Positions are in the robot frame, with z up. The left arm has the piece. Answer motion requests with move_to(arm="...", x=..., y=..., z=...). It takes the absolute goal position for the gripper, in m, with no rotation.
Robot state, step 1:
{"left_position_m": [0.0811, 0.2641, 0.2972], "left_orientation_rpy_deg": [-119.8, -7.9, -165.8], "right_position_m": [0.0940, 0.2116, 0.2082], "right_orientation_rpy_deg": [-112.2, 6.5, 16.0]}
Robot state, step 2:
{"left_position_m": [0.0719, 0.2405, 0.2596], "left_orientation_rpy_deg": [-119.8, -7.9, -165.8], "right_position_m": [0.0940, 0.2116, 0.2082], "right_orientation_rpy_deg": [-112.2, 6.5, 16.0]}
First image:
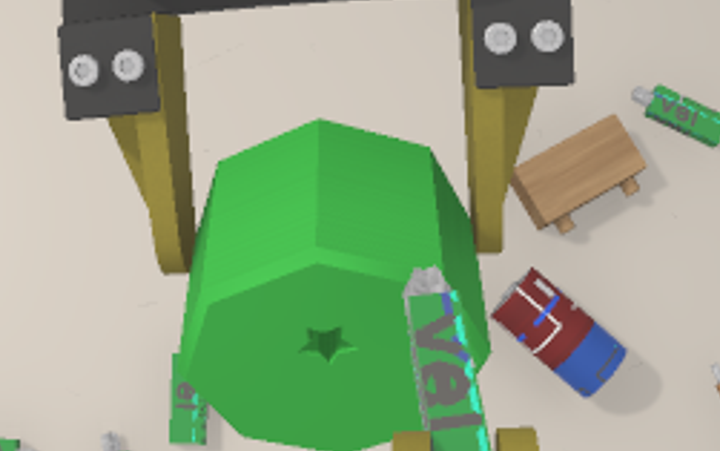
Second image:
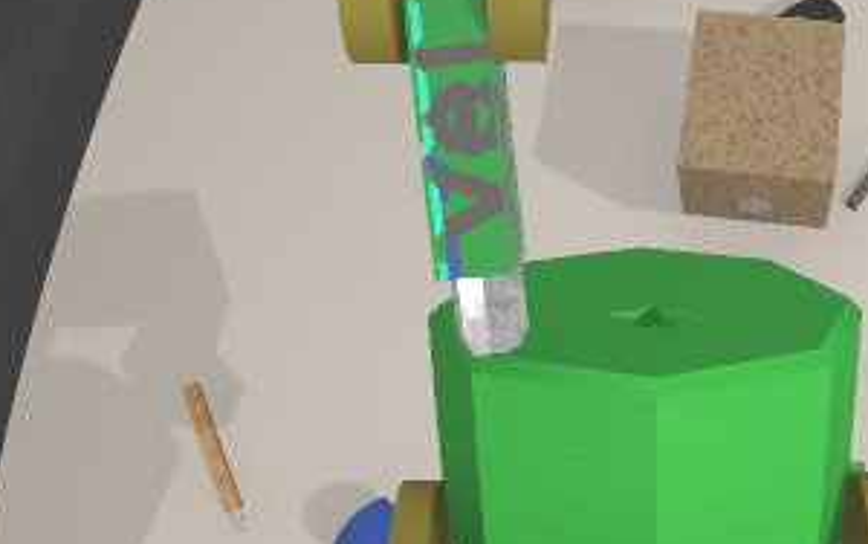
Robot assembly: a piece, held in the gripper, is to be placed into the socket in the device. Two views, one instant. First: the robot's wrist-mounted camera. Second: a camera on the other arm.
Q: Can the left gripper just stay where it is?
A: move_to(arm="left", x=0.0719, y=0.2405, z=0.2596)
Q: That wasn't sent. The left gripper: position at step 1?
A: [0.0811, 0.2641, 0.2972]
